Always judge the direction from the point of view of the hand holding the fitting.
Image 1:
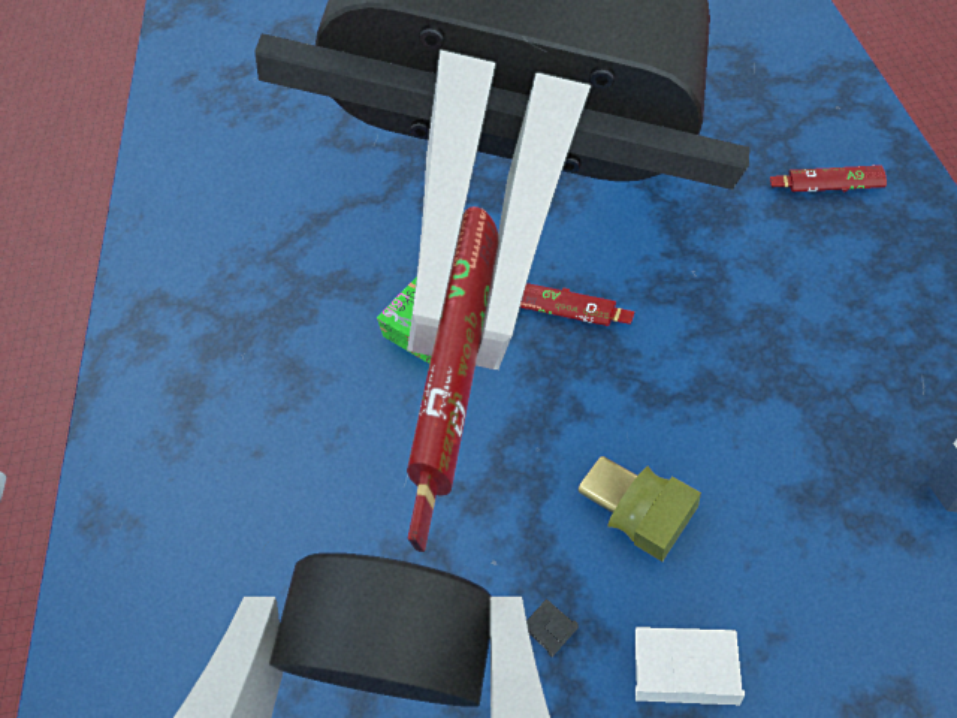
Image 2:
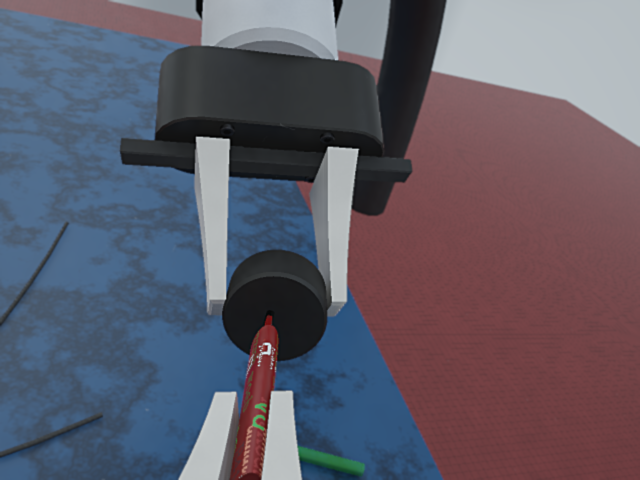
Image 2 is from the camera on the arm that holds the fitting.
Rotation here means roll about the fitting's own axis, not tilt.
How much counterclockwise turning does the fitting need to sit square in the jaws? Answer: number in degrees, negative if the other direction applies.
15
